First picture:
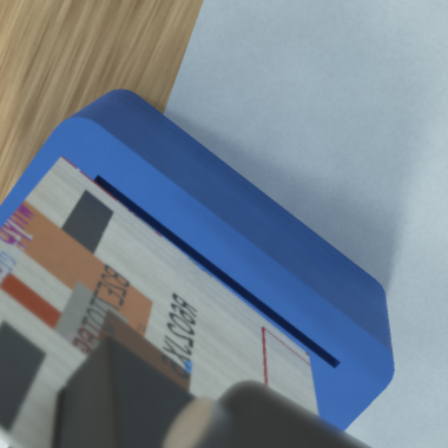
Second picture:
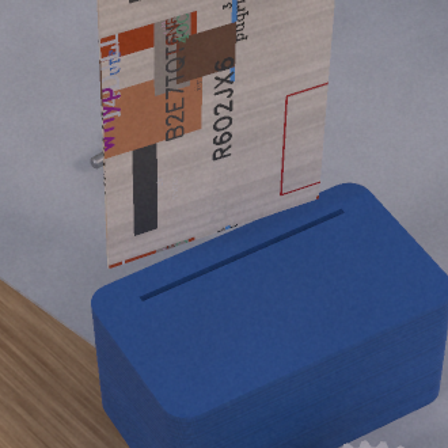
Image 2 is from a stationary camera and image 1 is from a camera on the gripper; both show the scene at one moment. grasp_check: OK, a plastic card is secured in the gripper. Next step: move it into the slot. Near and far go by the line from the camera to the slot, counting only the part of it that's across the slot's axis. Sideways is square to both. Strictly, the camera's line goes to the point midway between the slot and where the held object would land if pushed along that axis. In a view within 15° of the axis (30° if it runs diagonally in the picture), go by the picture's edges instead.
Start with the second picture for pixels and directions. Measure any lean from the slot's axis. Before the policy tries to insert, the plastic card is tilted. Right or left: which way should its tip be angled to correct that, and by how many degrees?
Right, 2 degrees
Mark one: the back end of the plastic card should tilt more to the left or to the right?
left
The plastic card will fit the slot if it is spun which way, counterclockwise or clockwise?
counterclockwise
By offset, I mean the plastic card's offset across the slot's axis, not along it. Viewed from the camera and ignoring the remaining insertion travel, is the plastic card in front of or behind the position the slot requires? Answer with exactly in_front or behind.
in_front
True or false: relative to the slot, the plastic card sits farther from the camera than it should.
False
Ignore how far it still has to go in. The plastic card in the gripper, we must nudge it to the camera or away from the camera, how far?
Away from the camera, 2 mm.
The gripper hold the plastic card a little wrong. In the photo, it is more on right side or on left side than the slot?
Left side
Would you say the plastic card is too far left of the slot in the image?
Yes
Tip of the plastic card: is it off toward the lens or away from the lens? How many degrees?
Toward the lens, 5°
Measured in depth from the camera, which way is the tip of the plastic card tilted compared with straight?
Toward the camera
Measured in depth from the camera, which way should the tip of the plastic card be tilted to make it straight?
Away from the camera
